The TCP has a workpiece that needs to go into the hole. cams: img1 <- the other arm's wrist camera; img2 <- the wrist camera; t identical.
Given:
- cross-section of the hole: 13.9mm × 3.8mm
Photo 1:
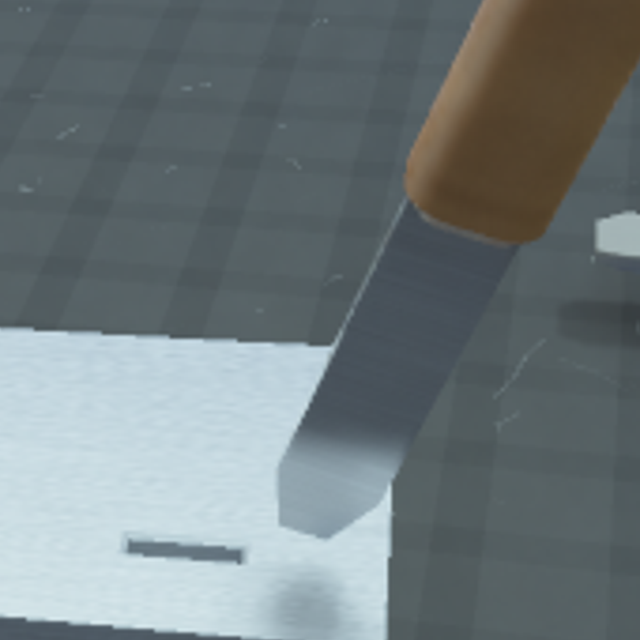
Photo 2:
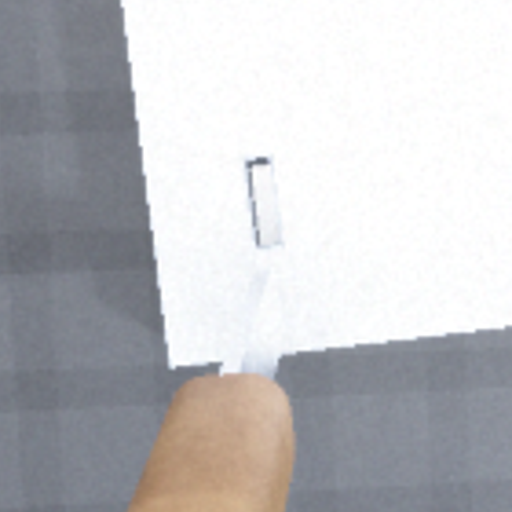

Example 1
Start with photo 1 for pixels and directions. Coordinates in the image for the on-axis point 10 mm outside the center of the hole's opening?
[188, 477]
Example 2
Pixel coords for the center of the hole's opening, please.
[184, 547]
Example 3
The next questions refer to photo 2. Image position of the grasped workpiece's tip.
[273, 290]
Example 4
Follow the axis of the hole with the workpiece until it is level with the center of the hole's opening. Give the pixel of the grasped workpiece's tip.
[274, 289]
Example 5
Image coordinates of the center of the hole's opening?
[262, 202]
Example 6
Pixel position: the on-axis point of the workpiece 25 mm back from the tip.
[255, 353]
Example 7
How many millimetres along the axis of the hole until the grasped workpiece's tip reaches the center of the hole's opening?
3.7 mm
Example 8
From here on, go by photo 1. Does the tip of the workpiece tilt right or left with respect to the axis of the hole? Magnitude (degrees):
16° left
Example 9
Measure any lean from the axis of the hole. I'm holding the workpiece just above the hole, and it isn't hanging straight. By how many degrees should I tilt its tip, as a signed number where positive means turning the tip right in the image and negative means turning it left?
16°
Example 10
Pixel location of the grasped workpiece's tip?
[303, 530]
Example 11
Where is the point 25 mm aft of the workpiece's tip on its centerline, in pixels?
[384, 372]
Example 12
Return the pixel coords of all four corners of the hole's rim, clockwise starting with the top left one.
[129, 534], [244, 542], [241, 560], [125, 551]
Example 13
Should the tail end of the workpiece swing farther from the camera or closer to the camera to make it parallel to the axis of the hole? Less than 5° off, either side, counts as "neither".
Farther
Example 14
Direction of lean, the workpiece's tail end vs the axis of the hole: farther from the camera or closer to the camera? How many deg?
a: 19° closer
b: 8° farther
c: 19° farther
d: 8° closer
d
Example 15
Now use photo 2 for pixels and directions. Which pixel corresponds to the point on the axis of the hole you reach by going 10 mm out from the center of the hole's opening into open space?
[260, 200]
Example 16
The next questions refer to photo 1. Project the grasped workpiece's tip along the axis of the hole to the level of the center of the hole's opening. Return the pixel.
[301, 555]
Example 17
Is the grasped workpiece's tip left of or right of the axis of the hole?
Right
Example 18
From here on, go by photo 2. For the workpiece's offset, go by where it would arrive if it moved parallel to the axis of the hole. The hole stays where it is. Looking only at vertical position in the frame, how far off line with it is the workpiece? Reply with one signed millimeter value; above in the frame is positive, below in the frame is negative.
-13.7 mm
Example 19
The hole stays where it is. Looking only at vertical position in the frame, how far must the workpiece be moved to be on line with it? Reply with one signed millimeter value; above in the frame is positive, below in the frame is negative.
+13.7 mm
